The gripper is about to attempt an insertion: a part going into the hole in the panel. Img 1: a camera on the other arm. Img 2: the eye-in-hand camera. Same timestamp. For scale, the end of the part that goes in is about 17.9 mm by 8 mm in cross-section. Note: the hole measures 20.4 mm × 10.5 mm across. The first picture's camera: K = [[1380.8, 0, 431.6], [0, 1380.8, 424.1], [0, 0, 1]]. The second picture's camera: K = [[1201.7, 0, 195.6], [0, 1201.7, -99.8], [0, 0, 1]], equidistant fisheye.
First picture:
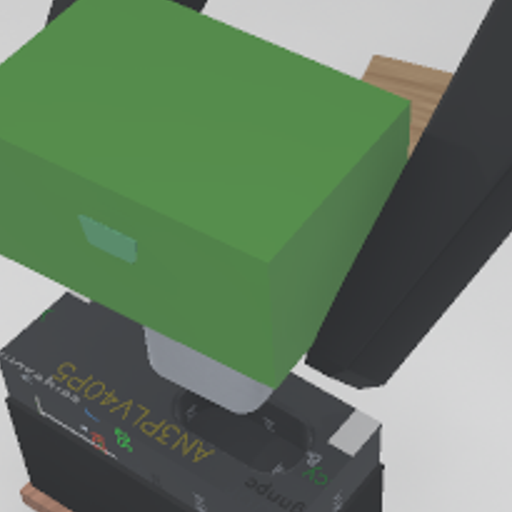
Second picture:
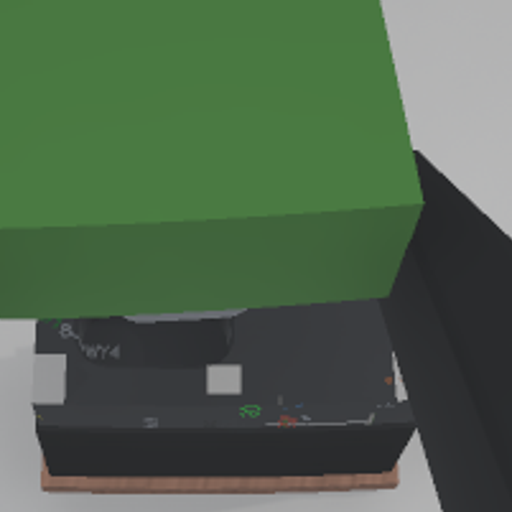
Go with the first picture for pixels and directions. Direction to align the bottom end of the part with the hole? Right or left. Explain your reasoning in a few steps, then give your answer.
Tip at [212, 374], hole at [243, 421]
Gap along the axis ≈ 9.1 mm
Pushed straight in, it lands at [216, 414]
Its miss has a component of 25.8 px left
Scale that way ≈ 7.19 px/mm
Offset = 25.8 / 7.19 = 3.6 mm
So: Right

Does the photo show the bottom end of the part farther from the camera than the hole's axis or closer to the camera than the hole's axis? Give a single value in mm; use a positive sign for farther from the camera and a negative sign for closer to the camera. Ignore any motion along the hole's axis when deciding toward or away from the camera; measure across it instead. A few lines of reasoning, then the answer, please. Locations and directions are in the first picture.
The first picture: tip at [212, 374], hole at [243, 421]
The second picture: tip at [182, 293], hole at [154, 328]
Let g be the gap along the axis, d the offset away from the first picture's camera, and s the offset to the right in the first picture
s ≈ -3.6 mm
In the first picture it looks 6.7 mm out along the axis: 0.6 g + 0.8 d + 0.01 s = 6.7
In the second picture it looks 4.5 mm out along the axis: 0.39 g - 0.7 d - 0.6 s = 4.5
Solving: g = 9.0 mm, d = 1.7 mm
So: 1.7

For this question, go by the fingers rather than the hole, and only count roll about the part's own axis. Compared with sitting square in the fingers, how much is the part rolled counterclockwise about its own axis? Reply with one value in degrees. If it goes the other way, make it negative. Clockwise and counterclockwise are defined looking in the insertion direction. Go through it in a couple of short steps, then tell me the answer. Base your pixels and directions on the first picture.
Across its tip, its midline runs from [160, 349] to [264, 400]
Square in the fingers, that would run from [163, 346] to [262, 403]
So it's rolled about 4° counterclockwise
So: 4

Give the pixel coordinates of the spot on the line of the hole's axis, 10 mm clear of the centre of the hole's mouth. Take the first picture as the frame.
[239, 377]

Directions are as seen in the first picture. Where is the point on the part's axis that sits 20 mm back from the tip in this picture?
[200, 274]

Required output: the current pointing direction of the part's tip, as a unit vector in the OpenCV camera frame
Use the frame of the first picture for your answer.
[-0.06, 0.59, 0.80]

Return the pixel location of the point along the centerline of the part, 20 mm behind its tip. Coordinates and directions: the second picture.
[185, 220]

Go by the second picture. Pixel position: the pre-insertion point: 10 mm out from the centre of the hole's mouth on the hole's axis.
[153, 298]

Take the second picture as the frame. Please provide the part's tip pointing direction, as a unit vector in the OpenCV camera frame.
[-0.02, 0.69, 0.72]

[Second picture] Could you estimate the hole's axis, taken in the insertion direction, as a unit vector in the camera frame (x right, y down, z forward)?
[-0.02, 0.69, 0.73]

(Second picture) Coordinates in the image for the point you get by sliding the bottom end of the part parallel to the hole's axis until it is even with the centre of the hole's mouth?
[182, 320]
